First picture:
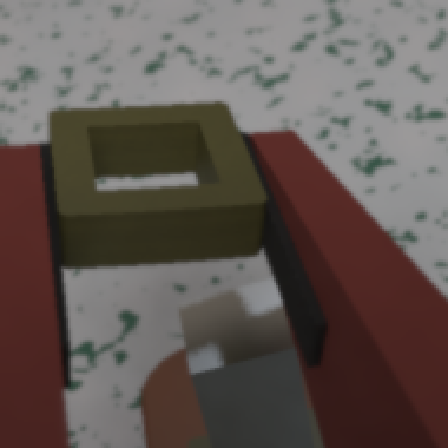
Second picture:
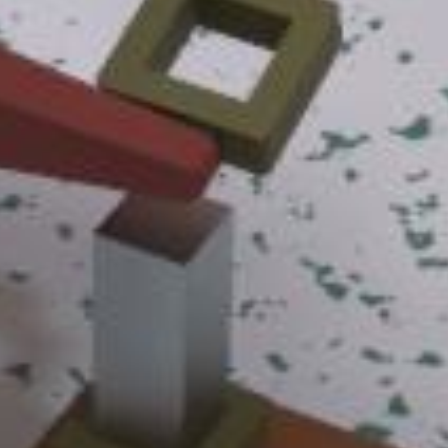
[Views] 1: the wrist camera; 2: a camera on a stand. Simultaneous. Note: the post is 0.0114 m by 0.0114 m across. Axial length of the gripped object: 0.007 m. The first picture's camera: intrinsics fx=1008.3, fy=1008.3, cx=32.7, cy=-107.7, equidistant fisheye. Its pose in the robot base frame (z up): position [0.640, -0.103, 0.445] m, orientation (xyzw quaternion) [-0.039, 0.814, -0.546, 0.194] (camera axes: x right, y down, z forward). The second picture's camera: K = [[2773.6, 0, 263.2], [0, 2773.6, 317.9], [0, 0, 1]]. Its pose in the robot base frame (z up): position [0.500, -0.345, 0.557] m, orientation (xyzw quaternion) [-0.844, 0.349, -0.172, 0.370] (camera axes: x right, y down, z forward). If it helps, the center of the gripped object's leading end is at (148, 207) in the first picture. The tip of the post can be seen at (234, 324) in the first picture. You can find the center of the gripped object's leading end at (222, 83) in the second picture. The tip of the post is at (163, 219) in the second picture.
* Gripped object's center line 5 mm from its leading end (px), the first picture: (150, 167)
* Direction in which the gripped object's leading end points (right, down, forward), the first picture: [0.02, 0.95, 0.30]
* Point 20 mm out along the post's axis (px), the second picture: (165, 72)
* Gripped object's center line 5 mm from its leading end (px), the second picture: (219, 53)
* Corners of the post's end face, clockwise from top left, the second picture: (143, 174), (234, 206), (185, 266), (92, 232)
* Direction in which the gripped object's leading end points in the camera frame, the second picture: [0.05, 0.56, 0.83]
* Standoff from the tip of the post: 0.0162 m
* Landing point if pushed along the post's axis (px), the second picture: (219, 201)
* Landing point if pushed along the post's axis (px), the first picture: (178, 313)
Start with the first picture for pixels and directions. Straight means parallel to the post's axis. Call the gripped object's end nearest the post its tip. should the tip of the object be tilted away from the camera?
yes
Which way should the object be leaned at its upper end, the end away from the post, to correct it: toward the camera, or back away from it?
Toward the camera
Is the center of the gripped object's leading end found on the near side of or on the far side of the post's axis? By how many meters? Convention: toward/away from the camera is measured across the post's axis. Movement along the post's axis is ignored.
0.0040 m to the far side
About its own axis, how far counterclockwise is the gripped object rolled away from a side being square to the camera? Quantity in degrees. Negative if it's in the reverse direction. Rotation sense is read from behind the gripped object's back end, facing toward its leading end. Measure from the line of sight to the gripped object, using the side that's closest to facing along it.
9
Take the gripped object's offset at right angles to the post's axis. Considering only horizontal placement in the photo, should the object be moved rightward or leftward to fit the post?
It should be moved rightward.
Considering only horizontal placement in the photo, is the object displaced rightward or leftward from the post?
It's displaced leftward.
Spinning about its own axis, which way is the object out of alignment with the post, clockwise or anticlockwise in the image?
It's out anticlockwise.
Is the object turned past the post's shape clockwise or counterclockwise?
counterclockwise
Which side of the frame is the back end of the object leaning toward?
Right
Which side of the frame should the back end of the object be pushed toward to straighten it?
Left
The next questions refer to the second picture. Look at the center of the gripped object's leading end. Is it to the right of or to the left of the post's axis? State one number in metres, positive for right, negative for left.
0.0061
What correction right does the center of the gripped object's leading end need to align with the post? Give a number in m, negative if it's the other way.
-0.0061
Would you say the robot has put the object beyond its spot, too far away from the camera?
Yes
